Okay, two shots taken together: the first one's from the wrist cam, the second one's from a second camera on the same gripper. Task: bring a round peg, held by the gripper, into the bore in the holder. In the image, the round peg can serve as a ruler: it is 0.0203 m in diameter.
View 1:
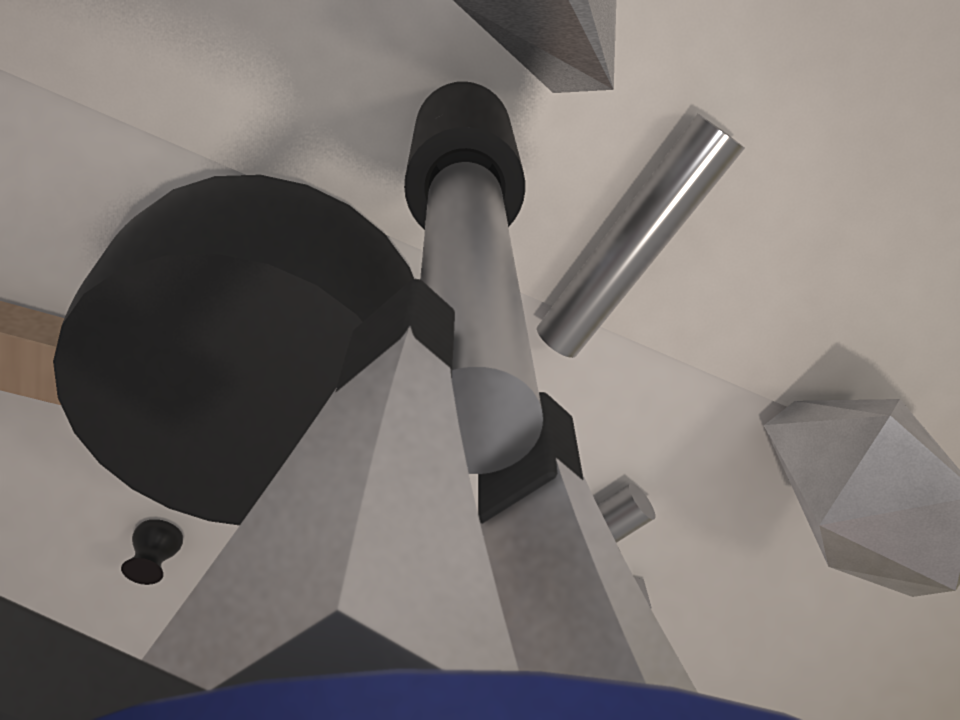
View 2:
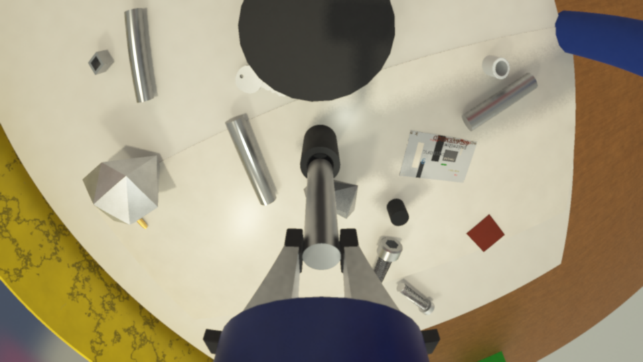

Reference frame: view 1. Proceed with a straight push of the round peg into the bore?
Yes. It's lined up and straight, so push it straight in.
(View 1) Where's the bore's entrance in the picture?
[465, 189]
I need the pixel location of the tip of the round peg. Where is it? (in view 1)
[465, 199]
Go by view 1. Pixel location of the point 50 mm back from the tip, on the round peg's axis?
[468, 279]
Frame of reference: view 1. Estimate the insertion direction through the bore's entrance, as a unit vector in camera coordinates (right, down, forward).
[-0.03, -0.55, 0.83]
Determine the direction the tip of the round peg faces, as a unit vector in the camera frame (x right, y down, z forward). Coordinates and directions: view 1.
[-0.03, -0.54, 0.84]
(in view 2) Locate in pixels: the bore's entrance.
[320, 165]
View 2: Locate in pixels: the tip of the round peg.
[320, 169]
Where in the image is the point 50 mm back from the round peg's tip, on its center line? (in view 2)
[320, 204]
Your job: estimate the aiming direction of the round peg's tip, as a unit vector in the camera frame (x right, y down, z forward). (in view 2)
[-0.01, -0.50, 0.87]
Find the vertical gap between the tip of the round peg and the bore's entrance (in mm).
8.0 mm
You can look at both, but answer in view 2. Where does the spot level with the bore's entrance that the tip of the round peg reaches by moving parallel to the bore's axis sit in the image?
[320, 165]
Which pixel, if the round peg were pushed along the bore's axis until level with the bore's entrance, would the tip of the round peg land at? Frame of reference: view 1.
[464, 189]
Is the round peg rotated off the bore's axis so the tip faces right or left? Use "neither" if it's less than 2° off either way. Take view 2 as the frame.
neither
